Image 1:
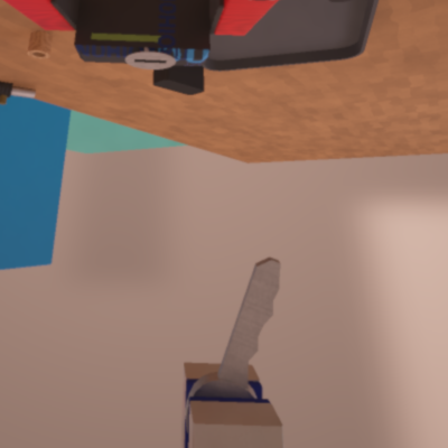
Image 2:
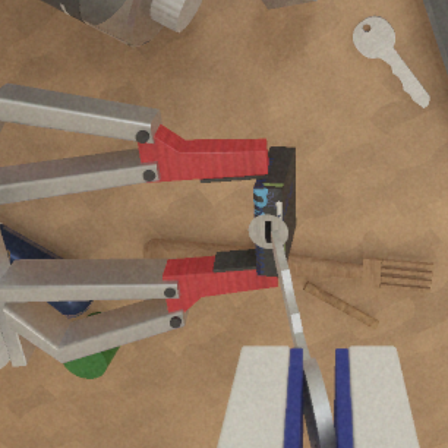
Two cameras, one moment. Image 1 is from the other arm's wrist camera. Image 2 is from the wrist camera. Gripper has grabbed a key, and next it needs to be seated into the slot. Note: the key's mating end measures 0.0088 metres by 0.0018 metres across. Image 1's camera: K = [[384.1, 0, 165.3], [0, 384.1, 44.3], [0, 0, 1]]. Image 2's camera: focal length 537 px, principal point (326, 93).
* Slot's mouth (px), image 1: (150, 61)
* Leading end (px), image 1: (275, 260)
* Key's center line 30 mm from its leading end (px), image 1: (238, 366)
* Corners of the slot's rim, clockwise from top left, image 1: (134, 59), (166, 60), (166, 63), (134, 61)
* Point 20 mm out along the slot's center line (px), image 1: (147, 129)
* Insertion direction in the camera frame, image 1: [0.03, -0.92, 0.38]
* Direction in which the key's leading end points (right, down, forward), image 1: [0.34, -0.94, 0.04]
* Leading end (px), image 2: (274, 233)
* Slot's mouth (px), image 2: (268, 231)
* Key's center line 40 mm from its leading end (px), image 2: (313, 399)
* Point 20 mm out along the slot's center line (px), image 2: (257, 267)
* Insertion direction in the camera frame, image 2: [0.09, -0.35, 0.93]
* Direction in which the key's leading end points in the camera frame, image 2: [-0.26, -0.61, 0.75]
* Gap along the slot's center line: 52 mm
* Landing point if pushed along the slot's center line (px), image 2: (301, 143)
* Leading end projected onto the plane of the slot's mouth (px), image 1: (261, 78)
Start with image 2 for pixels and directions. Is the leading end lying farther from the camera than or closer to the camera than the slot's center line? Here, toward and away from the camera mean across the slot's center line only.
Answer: Closer
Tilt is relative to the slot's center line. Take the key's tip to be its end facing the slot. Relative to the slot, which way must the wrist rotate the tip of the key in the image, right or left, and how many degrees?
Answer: Right, 24 degrees
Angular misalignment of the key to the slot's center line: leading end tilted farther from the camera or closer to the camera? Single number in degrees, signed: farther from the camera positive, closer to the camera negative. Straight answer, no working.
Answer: -13
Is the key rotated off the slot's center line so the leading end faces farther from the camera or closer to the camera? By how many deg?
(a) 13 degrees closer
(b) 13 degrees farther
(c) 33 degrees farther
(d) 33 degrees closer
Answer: a
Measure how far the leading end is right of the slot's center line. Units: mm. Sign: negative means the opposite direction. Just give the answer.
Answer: 2
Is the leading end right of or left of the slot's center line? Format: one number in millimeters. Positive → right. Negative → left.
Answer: 2
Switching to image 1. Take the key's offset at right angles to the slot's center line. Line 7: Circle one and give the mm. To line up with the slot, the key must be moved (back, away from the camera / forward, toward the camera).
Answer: Forward, toward the camera, 18 mm
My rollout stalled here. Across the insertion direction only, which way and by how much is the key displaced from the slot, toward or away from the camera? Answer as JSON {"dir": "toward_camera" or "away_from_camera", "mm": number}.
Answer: {"dir": "away_from_camera", "mm": 18}
